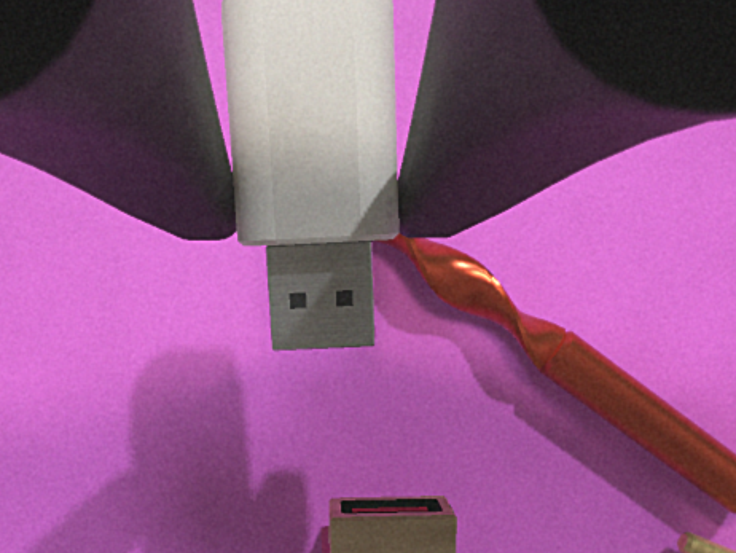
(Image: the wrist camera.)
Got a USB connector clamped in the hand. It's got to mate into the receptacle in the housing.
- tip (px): (323, 346)
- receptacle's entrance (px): (390, 505)
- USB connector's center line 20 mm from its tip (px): (314, 169)
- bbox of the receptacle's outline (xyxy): [340, 498, 443, 513]
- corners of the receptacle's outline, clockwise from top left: (340, 500), (437, 498), (443, 511), (341, 513)
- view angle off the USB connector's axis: 82°
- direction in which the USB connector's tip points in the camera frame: [0.05, 0.97, 0.22]
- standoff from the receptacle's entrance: 21 mm
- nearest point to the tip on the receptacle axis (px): (390, 342)
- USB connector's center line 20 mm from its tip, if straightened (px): (320, 170)
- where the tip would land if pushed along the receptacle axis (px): (326, 513)
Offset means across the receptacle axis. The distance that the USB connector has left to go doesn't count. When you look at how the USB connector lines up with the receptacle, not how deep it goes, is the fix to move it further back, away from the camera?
Yes
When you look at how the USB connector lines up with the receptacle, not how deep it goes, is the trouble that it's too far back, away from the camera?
No
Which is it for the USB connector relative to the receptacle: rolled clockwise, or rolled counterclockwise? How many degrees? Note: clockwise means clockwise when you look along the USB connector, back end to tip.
0°
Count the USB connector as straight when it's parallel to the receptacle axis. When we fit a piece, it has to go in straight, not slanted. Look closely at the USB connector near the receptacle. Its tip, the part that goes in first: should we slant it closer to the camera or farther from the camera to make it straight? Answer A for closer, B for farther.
A
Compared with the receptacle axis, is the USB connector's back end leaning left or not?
yes
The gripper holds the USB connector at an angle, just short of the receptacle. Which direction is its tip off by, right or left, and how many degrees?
Right, 2 degrees
